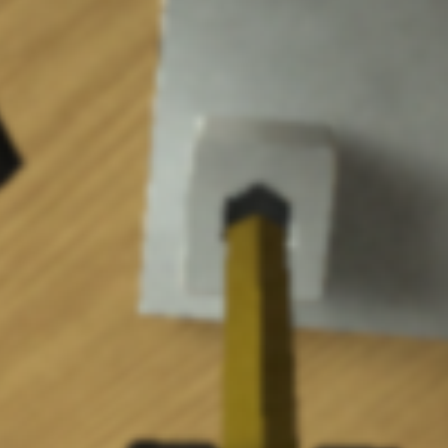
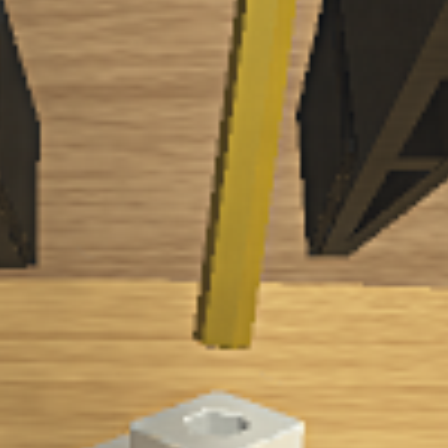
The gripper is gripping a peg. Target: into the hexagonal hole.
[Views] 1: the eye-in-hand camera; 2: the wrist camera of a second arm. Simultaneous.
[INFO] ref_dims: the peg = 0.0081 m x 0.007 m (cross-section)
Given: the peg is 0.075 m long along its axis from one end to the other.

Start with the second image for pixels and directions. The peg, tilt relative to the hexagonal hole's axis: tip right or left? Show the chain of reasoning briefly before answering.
Tip at (221, 344)
30 mm back along its center line: (250, 125)
If it were straight, that would be at (225, 124)
The difference has a component of 25.4 px right
At about 7.65 px/mm, that's 25.4 / 7.65 = 3.3 mm
Its tail end leans asin(3.3 / 30) = 6° that way, so its tip points left
So: Left
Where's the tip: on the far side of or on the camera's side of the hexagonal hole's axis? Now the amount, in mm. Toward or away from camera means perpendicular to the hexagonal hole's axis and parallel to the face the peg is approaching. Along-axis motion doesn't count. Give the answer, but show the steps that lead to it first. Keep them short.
Tip at (221, 344), hexagonal hole at (217, 422)
Gap along the axis ≈ 11.5 mm
Pushed straight in, it lands at (219, 421)
Its miss has a component of 1.0 px away from the camera
Scale that way ≈ 2.86 px/mm
Offset = 1.0 / 2.86 = 0.3 mm
So: Far side, 0.3 mm
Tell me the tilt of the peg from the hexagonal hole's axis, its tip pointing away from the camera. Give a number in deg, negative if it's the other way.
-10
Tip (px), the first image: (256, 245)
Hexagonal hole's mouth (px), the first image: (258, 221)
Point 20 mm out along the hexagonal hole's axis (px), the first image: (255, 257)
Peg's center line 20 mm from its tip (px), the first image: (257, 323)
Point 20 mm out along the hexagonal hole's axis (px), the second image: (219, 285)
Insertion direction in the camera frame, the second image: [-0.01, 0.92, 0.38]
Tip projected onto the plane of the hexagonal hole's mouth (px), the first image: (257, 225)
